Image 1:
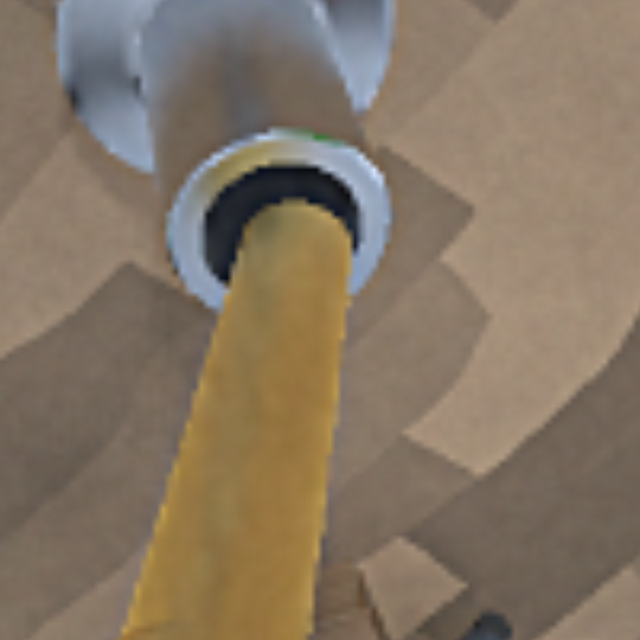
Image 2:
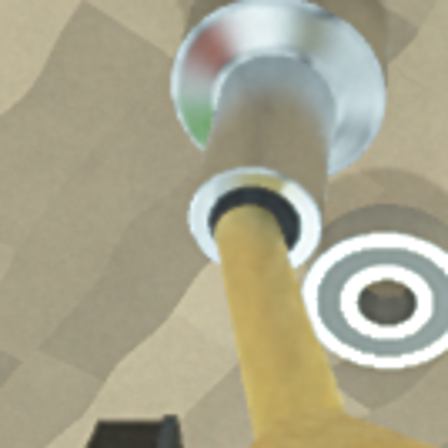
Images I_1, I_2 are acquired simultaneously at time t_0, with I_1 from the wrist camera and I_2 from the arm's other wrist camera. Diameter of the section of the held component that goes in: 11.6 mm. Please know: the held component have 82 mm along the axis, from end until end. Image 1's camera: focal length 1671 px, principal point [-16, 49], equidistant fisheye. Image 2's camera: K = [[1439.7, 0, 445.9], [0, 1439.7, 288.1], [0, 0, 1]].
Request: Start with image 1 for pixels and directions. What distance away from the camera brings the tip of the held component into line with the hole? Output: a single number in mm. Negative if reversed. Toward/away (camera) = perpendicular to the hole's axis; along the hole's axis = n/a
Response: -0.4
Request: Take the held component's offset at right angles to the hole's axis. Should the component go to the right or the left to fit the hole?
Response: It should go to the left.
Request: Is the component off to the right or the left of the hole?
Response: It's off to the right.
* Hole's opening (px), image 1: [281, 233]
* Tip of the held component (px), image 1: [296, 249]
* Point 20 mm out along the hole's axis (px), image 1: [320, 378]
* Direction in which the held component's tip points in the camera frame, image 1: [0.26, -0.46, 0.85]
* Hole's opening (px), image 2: [255, 225]
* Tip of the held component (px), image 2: [246, 233]
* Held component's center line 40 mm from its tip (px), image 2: [295, 407]
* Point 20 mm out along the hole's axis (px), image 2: [239, 311]
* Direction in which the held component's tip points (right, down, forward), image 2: [-0.26, -0.56, 0.79]
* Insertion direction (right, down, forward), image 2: [0.00, -0.61, 0.79]
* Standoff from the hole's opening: 2.2 mm
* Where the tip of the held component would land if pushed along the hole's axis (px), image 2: [248, 224]
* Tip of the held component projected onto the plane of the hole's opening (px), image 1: [292, 234]
